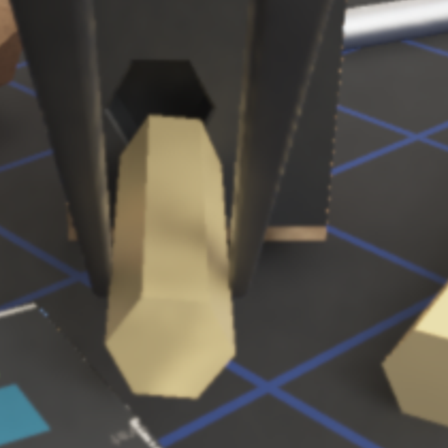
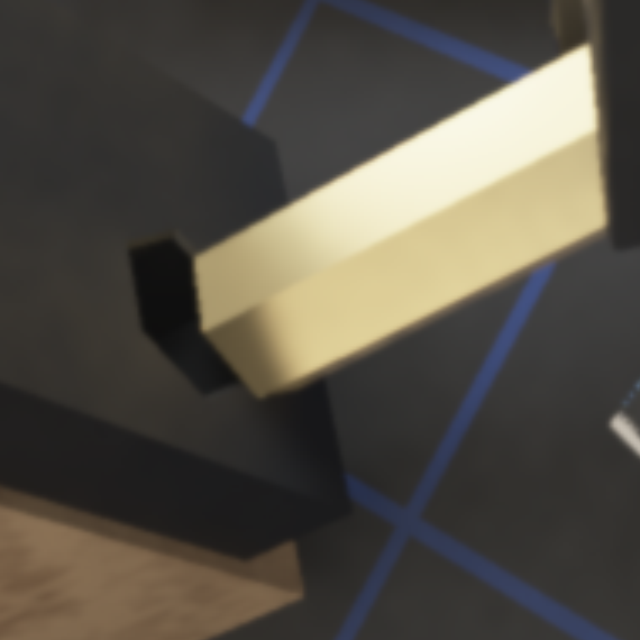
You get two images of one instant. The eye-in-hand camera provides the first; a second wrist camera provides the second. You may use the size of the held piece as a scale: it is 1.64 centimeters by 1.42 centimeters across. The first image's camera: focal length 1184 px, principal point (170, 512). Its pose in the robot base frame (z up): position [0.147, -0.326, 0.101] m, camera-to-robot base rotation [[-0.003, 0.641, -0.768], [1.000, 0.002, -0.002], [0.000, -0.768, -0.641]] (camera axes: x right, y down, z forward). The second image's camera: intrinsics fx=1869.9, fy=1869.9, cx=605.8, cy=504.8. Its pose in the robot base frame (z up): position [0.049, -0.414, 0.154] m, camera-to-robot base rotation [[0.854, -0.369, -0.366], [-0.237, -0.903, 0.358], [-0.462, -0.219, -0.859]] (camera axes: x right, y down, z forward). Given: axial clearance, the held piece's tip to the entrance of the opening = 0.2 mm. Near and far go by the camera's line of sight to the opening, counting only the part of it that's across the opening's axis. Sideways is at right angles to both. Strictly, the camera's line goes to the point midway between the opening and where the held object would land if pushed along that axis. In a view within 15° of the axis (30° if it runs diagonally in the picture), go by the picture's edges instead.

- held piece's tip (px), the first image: (170, 160)
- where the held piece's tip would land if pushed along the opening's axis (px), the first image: (170, 159)
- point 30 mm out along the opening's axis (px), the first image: (158, 191)
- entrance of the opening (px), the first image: (160, 109)
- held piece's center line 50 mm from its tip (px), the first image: (170, 318)
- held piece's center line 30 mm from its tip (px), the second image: (512, 187)
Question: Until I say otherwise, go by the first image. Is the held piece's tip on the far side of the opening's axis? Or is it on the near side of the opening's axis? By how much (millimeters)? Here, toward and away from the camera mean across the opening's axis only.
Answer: far side, 8.3 mm
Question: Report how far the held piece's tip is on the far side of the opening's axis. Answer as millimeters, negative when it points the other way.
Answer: +8.3
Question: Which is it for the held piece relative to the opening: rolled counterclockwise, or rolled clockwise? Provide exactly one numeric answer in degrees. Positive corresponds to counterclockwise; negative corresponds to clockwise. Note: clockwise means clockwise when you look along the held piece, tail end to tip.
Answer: -5
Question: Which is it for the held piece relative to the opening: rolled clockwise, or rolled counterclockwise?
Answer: clockwise
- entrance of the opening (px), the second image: (192, 313)
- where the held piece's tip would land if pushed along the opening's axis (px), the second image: (246, 325)
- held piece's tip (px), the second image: (248, 324)
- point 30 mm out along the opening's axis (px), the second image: (465, 169)
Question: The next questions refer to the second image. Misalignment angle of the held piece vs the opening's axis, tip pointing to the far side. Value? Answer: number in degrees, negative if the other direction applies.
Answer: 0
